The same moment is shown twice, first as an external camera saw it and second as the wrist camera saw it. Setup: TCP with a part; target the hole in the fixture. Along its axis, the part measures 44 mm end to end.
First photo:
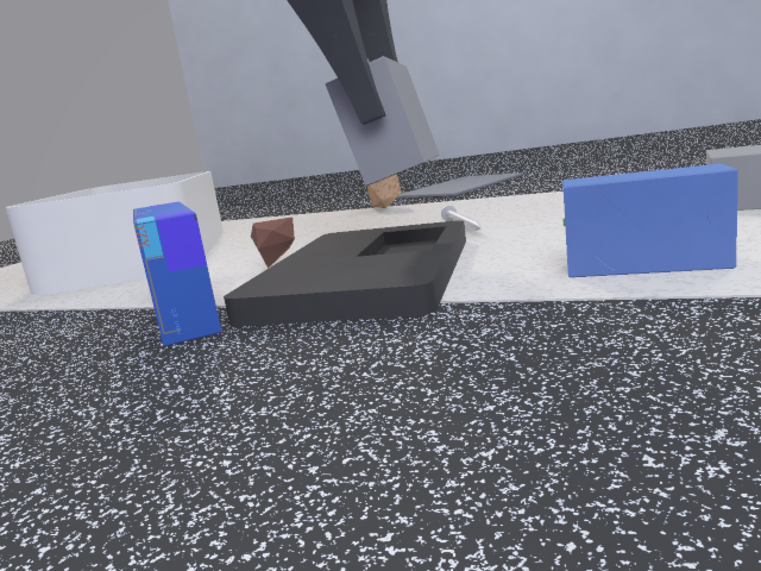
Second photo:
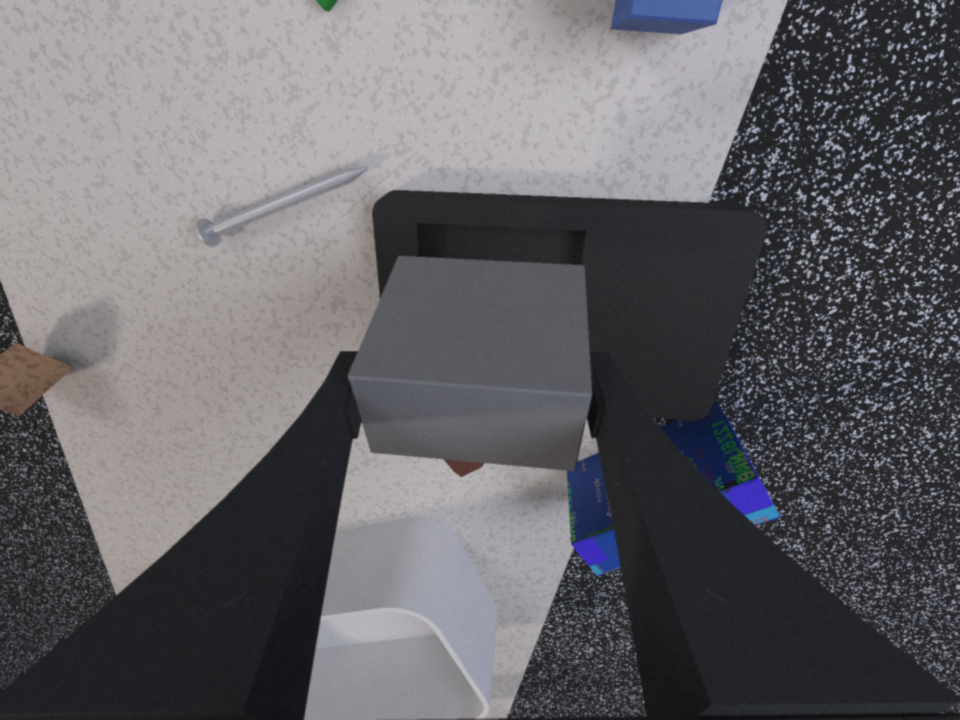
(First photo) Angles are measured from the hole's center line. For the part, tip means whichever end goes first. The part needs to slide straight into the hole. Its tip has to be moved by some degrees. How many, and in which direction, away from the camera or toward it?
3 degrees, away from the camera.

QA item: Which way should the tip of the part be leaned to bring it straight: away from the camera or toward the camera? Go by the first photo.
The tip should be leaned 3° away from the camera.

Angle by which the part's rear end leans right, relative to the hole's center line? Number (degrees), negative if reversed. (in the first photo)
-14

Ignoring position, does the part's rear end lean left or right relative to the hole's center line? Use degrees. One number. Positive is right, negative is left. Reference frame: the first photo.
-14

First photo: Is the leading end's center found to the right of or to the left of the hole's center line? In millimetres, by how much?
Right, 4.4 mm

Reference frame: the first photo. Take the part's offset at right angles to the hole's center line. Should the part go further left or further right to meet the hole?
left

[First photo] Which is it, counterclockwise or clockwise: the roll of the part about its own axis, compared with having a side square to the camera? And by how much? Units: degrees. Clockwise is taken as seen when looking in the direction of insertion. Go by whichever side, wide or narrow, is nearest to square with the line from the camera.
Clockwise, 12°

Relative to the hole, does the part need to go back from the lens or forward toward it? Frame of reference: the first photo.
Back from the lens, 1.1 mm.

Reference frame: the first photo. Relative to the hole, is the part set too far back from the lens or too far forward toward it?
Too far forward toward the lens, 1.1 mm.
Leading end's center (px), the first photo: (405, 169)
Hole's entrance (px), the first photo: (404, 240)
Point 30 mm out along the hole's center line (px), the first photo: (396, 175)
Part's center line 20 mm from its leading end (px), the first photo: (388, 126)
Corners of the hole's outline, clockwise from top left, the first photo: (355, 256), (383, 232), (446, 226), (430, 250)
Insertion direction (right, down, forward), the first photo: [0.14, 0.96, 0.25]
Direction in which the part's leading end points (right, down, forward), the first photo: [0.37, 0.91, 0.18]
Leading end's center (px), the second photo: (490, 300)
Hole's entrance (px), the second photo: (498, 275)
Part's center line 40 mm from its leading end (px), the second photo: (471, 413)
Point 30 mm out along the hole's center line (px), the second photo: (489, 312)
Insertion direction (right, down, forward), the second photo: [0.11, -0.50, 0.86]
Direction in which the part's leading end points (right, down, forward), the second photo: [0.12, -0.70, 0.71]
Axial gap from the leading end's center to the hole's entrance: 31.9 mm
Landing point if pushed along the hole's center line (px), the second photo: (499, 262)
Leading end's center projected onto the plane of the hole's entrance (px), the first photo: (414, 239)
